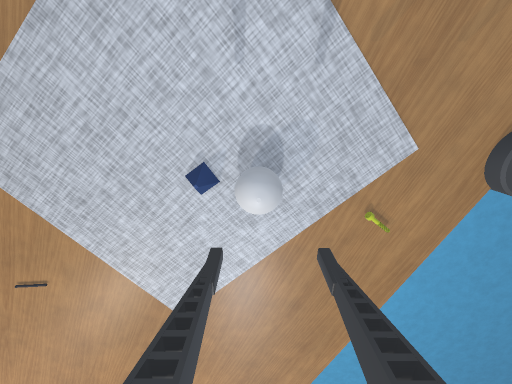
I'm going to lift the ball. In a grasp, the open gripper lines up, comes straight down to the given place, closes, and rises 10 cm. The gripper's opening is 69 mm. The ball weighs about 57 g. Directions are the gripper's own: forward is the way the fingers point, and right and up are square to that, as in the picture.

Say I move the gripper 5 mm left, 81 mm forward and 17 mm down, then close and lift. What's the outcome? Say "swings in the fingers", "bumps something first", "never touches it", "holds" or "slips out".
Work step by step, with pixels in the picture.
Open fingertips: [230, 220] and [291, 220]
Their height above the table: 49 mm
Way in: clear.
Between the pads: nothing. They close 5 mm to the side of it.
Answer: never touches it

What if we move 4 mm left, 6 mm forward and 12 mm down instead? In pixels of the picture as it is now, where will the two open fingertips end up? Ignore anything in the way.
[220, 261] and [308, 261]

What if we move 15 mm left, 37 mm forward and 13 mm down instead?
[214, 239] and [288, 239]
